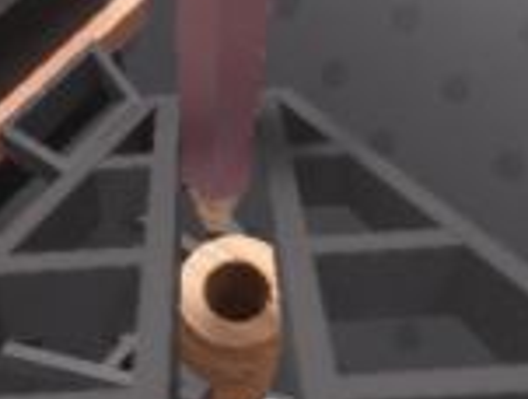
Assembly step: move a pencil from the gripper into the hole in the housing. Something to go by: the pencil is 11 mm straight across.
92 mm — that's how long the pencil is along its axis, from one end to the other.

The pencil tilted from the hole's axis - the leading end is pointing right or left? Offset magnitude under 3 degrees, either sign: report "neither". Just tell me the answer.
neither

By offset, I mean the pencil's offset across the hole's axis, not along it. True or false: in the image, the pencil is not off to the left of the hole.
False

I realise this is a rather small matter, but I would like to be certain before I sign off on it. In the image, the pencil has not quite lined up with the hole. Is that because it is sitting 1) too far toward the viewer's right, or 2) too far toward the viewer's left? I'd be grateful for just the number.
2

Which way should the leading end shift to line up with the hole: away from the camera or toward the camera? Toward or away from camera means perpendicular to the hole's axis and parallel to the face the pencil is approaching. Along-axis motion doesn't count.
Toward

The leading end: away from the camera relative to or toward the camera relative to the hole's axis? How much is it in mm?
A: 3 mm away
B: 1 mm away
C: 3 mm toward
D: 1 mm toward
A
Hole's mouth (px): [237, 289]
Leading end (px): [213, 238]
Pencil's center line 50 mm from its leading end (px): [223, 38]
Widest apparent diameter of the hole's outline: 65 px
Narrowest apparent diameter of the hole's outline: 60 px
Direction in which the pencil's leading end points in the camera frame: [-0.03, 0.45, 0.89]
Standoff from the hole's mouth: 14 mm
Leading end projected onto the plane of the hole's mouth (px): [211, 273]
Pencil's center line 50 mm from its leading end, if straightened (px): [228, 37]
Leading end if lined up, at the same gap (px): [242, 255]
